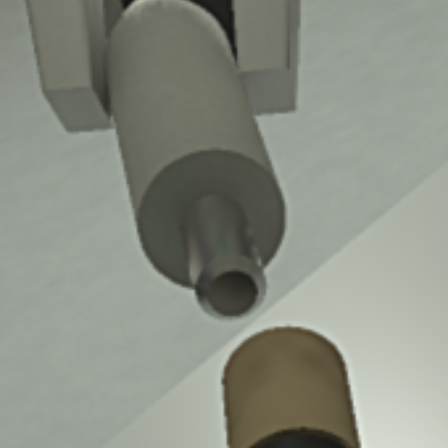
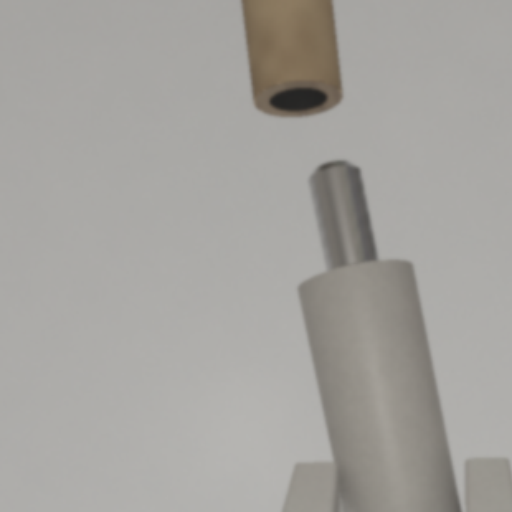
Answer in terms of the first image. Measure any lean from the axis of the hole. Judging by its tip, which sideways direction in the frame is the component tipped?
Right

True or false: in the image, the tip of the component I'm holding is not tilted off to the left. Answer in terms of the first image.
True

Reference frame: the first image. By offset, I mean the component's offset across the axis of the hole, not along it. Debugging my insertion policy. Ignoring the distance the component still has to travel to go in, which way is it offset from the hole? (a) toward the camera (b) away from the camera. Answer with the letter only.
a

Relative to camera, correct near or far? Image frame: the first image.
Far

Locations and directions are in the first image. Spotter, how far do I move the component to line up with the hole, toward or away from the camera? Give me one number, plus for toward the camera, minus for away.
-2.7 mm

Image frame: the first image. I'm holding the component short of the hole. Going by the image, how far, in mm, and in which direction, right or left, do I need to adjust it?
3.1 mm, right

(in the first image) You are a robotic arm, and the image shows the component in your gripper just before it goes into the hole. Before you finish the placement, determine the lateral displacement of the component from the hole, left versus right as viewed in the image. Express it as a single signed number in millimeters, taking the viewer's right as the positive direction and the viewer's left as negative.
-3.1 mm
